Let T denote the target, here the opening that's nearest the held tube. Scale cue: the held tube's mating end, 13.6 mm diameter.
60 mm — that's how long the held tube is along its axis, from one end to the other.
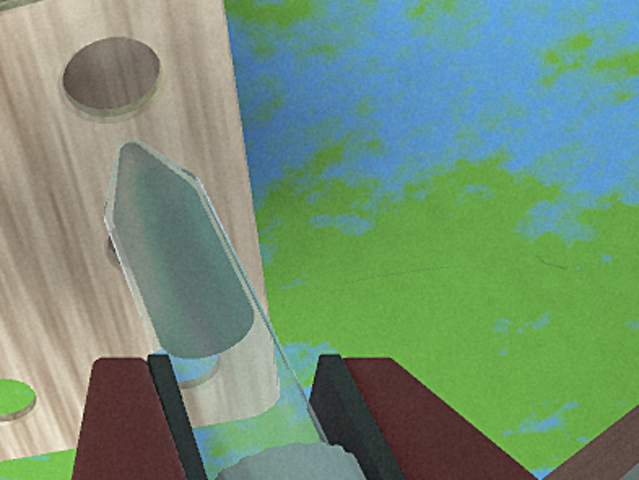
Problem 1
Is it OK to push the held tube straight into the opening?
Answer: Not yet. Swing the held tube's tail end 7° left, pivoting on its tip. Then push it straight in.
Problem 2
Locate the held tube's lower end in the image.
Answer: x=128, y=146
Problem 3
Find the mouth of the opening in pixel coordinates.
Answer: x=112, y=81
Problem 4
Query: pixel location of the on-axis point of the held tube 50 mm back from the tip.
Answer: x=257, y=446
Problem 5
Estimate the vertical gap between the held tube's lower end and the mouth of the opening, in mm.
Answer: 15 mm
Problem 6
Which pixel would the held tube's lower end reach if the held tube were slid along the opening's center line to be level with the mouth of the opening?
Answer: x=114, y=81
